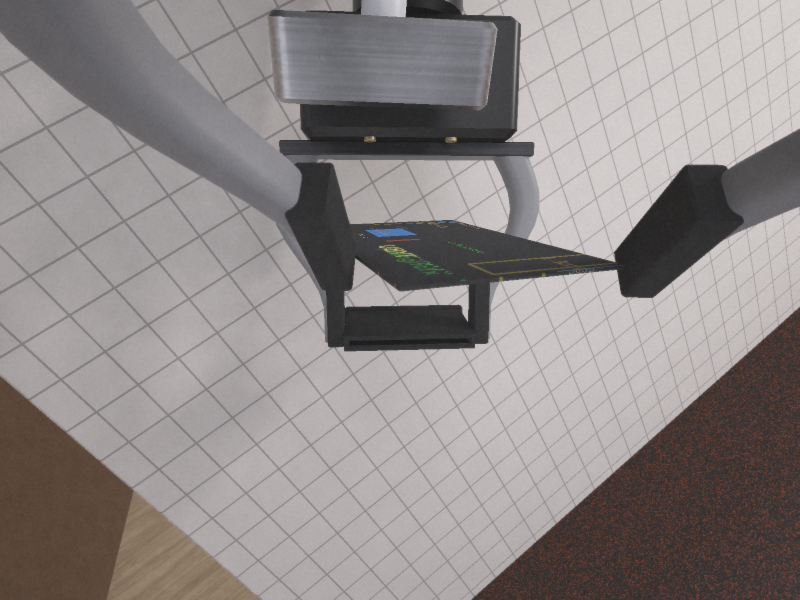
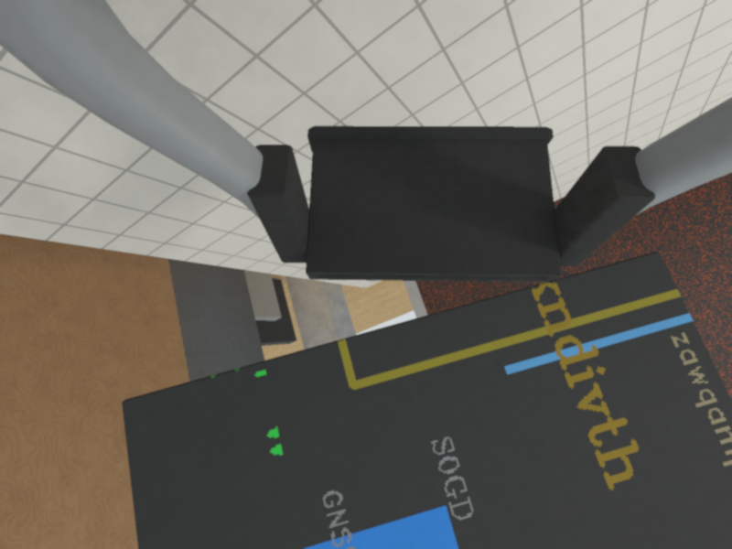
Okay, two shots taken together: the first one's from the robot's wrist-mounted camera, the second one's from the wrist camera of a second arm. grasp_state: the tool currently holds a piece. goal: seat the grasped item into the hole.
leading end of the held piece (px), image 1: [387, 223]
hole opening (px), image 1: [410, 342]
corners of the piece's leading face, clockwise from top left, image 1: [319, 225], [448, 219], [448, 222], [319, 228]
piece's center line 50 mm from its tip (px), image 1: [446, 246]
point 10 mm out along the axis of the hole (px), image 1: [412, 351]
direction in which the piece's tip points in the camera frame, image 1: [-0.35, -0.28, 0.89]
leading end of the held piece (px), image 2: [398, 323]
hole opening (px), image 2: [430, 277]
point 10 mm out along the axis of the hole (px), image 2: [431, 318]
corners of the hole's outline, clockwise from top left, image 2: [317, 274], [547, 277], [543, 280], [318, 277]
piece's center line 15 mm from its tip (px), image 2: [447, 486]
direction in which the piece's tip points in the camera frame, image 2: [-0.27, -0.93, 0.25]
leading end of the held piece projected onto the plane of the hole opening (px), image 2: [398, 150]
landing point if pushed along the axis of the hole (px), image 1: [385, 217]
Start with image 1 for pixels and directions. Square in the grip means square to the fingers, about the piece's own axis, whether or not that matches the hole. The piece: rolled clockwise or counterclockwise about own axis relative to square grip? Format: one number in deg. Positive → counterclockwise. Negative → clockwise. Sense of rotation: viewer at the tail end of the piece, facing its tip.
0
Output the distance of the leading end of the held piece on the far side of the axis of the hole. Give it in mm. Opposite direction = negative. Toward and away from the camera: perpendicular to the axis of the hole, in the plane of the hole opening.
-57.7
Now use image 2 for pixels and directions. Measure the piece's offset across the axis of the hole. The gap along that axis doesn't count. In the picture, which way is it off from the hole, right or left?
left
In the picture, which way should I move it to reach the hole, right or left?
right
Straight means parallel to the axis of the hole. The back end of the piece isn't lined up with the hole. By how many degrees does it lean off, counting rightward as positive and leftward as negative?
+16°
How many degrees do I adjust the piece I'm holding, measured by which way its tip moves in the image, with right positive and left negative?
16°
